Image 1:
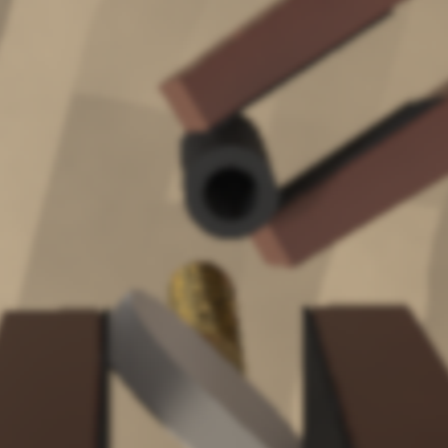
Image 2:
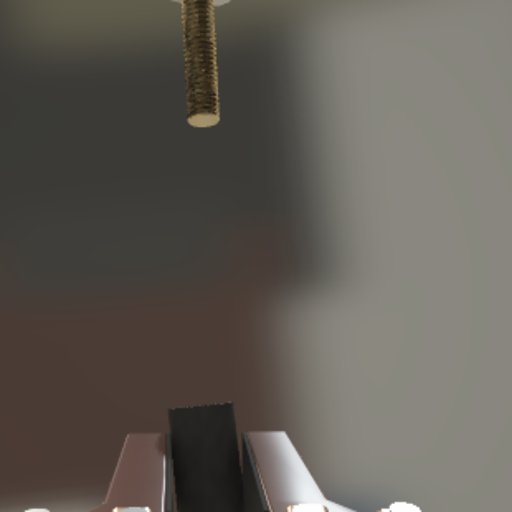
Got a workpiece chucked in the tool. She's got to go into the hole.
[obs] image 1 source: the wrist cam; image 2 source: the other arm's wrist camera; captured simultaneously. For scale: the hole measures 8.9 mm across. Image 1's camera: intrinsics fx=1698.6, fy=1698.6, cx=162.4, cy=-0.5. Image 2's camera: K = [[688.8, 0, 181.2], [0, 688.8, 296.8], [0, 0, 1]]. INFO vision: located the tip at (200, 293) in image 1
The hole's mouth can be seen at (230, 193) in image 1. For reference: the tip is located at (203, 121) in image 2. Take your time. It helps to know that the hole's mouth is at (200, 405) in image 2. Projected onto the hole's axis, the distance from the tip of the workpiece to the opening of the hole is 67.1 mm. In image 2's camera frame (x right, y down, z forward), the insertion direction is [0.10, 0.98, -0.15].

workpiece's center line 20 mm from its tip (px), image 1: (204, 342)
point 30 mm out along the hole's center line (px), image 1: (241, 247)
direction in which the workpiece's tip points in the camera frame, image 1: [0.01, -0.08, 1.00]
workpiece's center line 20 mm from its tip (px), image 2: (199, 43)
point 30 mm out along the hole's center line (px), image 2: (186, 273)
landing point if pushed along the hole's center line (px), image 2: (235, 401)
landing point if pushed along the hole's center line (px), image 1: (186, 160)
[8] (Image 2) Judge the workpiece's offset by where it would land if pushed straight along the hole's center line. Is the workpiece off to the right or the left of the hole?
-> It's off to the right.
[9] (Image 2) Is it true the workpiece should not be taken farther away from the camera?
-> Yes
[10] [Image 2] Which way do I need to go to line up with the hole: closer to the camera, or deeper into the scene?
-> Closer to the camera.
